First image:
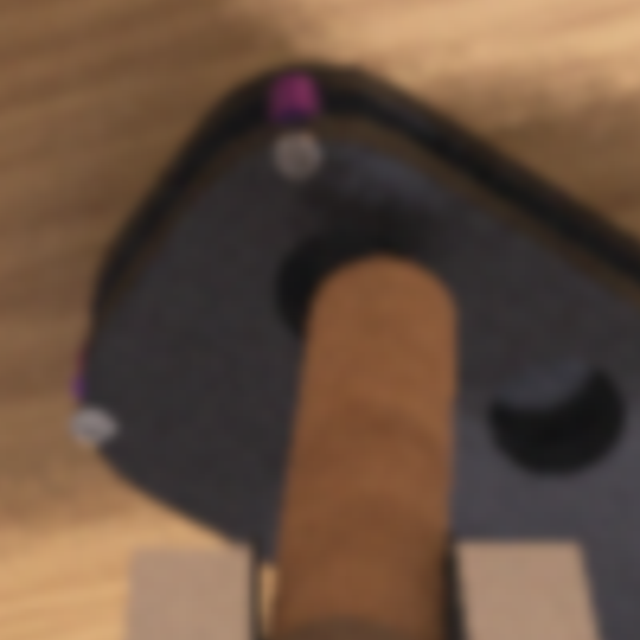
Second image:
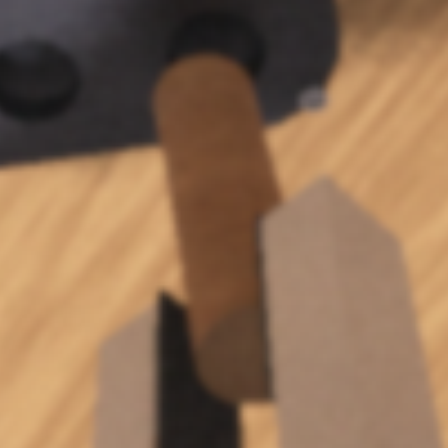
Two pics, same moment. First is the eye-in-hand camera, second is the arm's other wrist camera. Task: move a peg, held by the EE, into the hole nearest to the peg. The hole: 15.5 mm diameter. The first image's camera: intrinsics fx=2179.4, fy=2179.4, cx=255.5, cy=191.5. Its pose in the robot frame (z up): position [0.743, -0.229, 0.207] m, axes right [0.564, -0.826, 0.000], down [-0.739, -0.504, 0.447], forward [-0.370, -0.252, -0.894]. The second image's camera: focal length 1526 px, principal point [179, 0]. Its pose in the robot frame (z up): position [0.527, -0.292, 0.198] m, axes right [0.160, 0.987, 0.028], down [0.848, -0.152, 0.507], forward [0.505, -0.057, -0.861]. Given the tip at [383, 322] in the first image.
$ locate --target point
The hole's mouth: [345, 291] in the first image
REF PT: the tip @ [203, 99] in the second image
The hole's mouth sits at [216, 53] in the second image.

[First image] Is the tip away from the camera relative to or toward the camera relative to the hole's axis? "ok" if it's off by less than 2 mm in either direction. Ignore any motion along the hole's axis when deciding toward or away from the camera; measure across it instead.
ok

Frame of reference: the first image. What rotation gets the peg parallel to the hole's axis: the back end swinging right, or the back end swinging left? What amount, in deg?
right, 6°

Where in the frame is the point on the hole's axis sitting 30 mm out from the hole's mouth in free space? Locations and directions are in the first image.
[356, 444]

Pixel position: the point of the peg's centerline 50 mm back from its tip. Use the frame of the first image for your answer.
[356, 620]

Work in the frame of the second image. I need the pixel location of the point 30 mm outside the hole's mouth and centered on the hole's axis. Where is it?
[227, 171]

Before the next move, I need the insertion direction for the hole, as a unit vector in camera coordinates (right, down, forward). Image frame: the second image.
[-0.03, -0.51, 0.86]

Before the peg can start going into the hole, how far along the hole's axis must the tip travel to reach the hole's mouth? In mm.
8 mm

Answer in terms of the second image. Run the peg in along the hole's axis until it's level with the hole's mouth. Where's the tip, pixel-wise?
[201, 70]

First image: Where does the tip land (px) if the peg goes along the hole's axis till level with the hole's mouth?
[380, 285]

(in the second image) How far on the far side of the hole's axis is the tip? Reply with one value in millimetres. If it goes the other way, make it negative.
3

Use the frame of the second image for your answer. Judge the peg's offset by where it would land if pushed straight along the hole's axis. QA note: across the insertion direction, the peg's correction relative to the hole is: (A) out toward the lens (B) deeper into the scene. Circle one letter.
A
